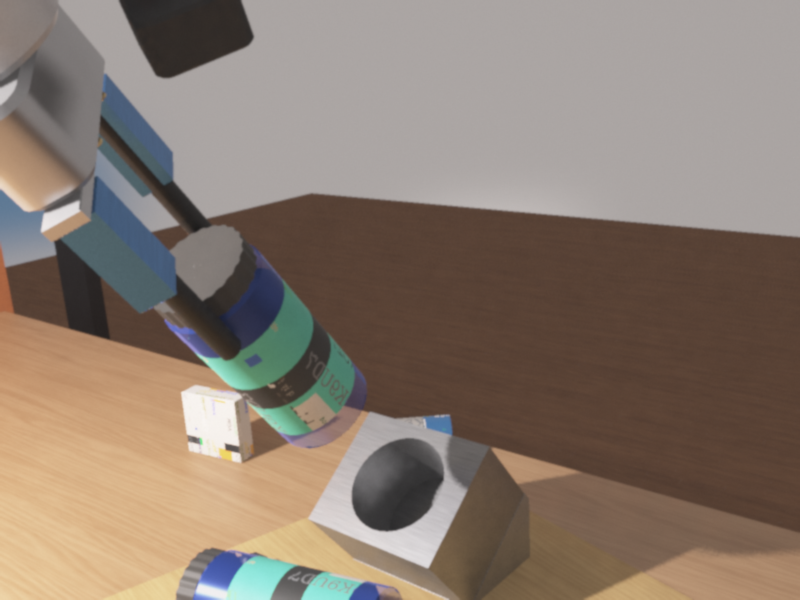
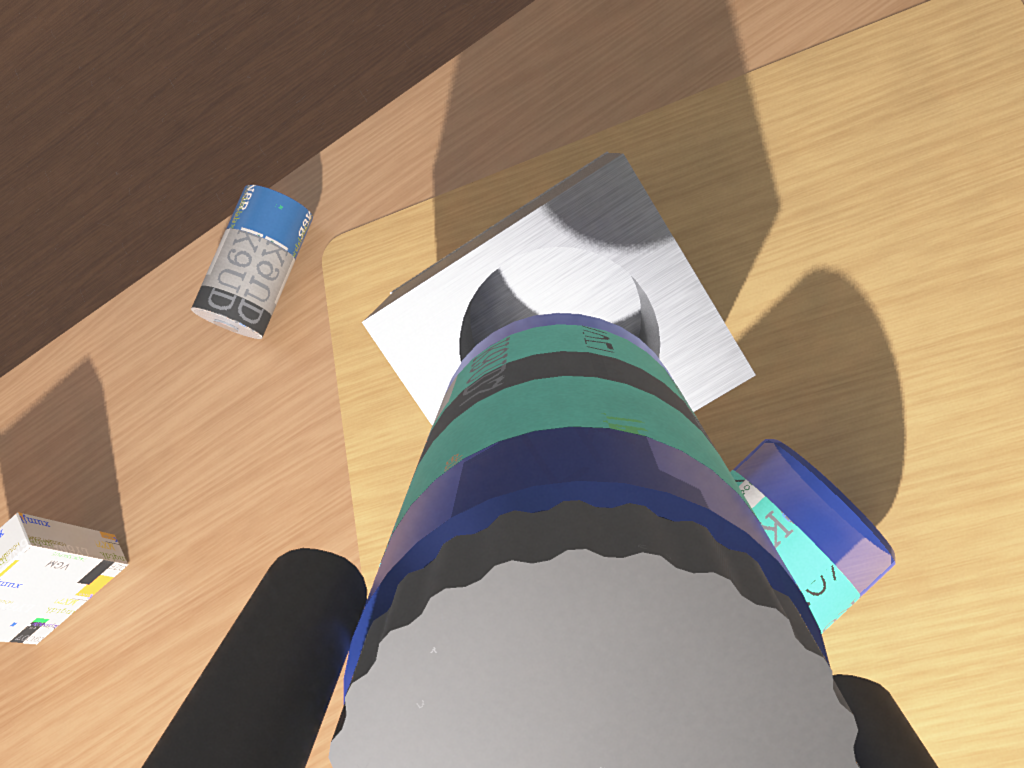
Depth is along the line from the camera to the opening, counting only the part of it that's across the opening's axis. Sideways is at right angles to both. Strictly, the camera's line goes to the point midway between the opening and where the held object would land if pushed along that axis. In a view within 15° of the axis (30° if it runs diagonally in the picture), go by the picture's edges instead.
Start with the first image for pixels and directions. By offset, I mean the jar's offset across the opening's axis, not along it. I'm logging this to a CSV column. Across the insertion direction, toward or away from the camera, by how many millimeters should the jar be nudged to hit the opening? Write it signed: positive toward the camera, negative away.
2.0
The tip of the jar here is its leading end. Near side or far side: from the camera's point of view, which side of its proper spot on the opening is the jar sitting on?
Far side
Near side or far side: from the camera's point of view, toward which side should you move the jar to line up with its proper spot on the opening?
Near side
